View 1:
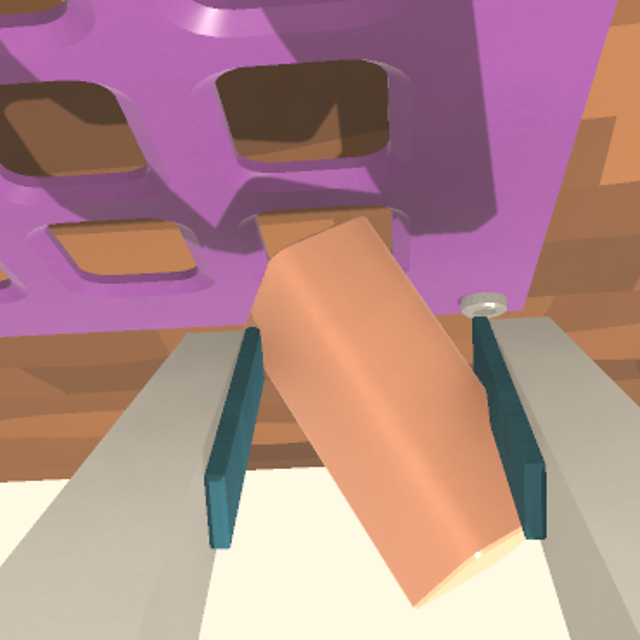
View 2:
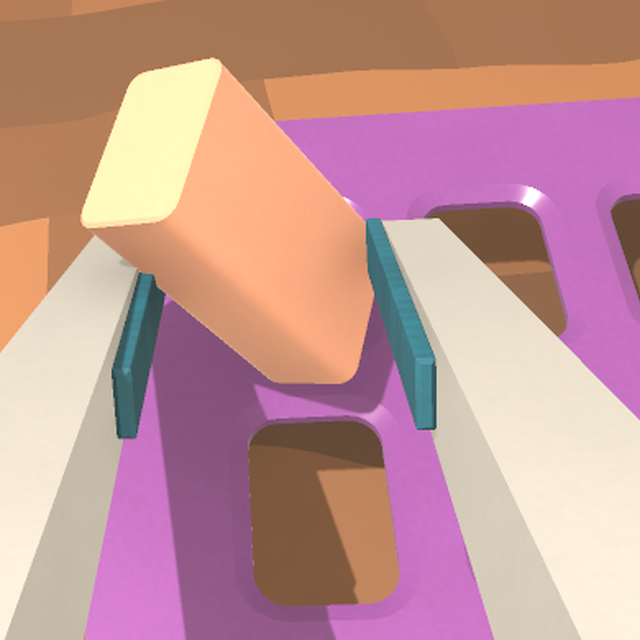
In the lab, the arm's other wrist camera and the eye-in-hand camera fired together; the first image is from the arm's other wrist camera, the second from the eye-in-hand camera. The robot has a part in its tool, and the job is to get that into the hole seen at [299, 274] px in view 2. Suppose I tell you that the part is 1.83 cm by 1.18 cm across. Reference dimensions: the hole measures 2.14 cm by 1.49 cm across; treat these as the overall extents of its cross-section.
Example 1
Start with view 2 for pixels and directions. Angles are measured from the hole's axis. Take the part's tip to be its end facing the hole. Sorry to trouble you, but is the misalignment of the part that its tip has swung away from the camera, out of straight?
Yes

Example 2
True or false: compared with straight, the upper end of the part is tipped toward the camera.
True

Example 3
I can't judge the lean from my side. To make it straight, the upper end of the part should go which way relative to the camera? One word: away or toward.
away

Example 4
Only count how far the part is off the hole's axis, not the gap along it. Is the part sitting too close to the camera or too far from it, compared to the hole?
Too close

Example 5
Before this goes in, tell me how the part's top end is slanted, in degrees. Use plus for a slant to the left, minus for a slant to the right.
+29.5°

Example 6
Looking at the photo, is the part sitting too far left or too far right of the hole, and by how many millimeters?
Too far right, 3 mm

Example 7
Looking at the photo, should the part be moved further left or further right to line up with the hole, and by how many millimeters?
Further left, 3 mm

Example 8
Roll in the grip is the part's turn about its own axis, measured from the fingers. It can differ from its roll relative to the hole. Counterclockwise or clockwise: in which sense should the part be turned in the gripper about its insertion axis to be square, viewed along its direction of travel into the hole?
Counterclockwise

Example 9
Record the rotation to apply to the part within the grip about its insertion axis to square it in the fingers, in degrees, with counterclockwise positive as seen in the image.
+19.0°

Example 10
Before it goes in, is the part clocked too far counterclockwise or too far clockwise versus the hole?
clockwise
